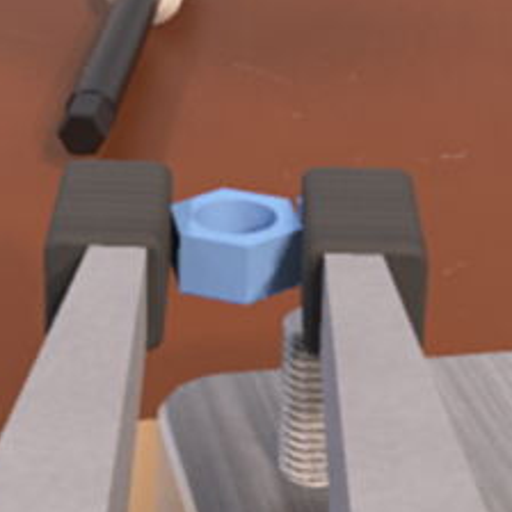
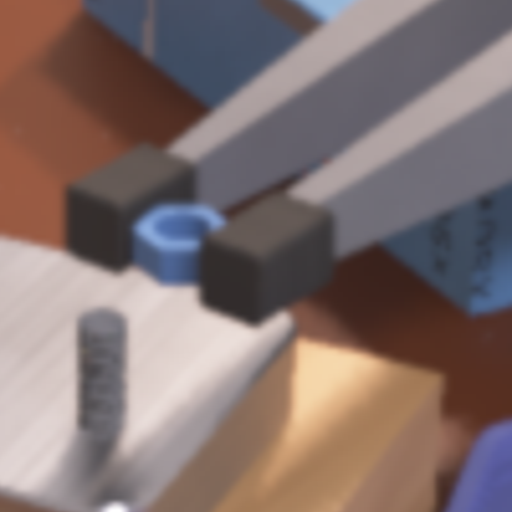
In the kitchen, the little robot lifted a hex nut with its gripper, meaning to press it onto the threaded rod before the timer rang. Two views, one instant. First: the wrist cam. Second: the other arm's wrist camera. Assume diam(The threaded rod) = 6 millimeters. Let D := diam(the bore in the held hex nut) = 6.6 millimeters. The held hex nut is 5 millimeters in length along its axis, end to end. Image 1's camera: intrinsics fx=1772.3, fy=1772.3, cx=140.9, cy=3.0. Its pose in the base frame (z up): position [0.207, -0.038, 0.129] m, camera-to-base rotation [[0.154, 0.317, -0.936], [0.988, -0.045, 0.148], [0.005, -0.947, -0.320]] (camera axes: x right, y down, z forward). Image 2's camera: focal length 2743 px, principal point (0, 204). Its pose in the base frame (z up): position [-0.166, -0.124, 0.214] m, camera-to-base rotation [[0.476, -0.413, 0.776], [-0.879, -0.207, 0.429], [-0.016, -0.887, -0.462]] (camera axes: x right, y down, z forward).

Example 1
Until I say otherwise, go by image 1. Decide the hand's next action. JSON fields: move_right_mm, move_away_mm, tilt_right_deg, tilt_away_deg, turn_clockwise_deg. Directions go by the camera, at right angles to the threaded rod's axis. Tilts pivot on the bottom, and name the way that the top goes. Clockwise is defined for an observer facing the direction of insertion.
{"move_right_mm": 7.0, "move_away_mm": 5.9, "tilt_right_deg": 0, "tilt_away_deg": -1, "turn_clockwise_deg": 0}
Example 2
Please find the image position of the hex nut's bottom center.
(234, 275)
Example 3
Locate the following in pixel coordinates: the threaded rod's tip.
(318, 321)
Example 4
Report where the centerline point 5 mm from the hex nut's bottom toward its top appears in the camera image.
(235, 217)
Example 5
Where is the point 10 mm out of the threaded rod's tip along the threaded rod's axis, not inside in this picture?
(323, 212)
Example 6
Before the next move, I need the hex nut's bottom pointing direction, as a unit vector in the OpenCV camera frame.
[0.00, 0.95, 0.30]
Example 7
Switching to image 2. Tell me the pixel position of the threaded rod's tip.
(102, 319)
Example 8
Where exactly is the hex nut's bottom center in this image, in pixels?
(182, 266)
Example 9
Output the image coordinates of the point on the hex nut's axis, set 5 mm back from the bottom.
(183, 228)
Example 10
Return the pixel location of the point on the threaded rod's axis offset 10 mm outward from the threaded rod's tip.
(102, 242)
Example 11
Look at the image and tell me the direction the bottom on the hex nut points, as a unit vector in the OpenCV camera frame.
[0.03, 0.88, 0.48]
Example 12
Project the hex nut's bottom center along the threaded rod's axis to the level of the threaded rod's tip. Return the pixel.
(182, 319)
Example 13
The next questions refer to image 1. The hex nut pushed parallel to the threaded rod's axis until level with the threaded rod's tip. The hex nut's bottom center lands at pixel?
(232, 352)
